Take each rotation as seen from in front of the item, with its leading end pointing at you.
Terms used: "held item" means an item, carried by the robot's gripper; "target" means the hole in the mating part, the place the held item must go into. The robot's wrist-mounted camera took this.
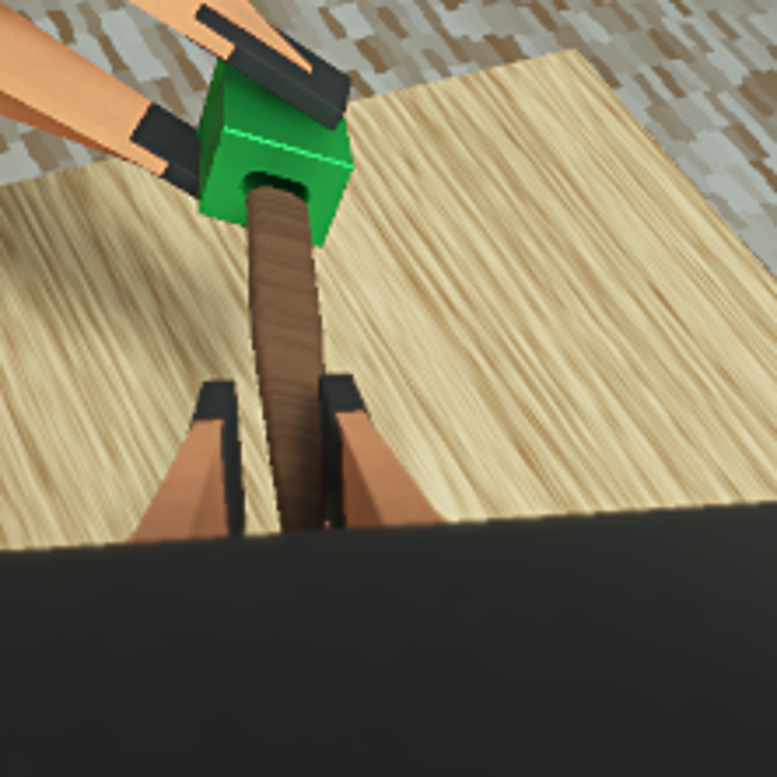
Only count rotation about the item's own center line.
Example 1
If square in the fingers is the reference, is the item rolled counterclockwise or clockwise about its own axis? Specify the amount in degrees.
counterclockwise, 21 degrees
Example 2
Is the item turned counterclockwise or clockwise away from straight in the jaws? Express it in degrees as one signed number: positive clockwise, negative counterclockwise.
-21
